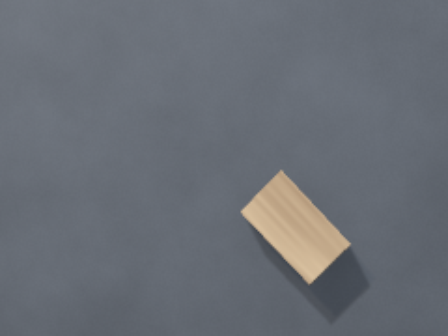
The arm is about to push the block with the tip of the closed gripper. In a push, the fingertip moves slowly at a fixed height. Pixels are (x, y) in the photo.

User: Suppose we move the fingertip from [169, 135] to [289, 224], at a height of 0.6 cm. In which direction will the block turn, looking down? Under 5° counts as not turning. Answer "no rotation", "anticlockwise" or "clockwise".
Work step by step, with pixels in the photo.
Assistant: In the photo, it goes mostly right.
The center of mass is at [296, 229].
The push's line passes through the center of mass.
Pushing right, through the center of mass, slides it with almost no turn.
Answer: no rotation
